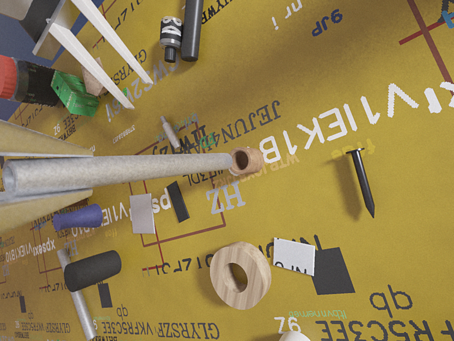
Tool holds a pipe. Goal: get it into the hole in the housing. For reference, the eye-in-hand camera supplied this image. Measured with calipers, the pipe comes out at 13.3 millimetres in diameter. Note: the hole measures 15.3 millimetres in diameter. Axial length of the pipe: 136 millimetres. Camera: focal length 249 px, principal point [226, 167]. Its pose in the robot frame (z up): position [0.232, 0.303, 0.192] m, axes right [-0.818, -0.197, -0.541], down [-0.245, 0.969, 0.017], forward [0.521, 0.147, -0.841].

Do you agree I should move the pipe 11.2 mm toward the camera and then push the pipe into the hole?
Not yet. Swing the pipe's back end 2.7° up in the image, pivoting on its tip. Then make that move, and slide it straight in.
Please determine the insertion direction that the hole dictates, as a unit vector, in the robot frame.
[0.00, 0.00, -1.00]
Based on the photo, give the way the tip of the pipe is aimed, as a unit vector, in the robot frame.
[0.01, -0.04, -1.00]
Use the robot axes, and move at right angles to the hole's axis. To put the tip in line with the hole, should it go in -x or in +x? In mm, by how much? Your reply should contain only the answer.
-x, 10.8 mm
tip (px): [225, 161]
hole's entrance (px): [238, 160]
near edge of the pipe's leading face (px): [232, 161]
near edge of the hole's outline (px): [247, 160]
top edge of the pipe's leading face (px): [225, 152]
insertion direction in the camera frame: [0.54, -0.02, 0.84]
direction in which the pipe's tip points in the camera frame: [0.54, -0.06, 0.84]
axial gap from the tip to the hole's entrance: 2.0 mm
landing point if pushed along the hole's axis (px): [226, 161]
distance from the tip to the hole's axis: 11.2 mm
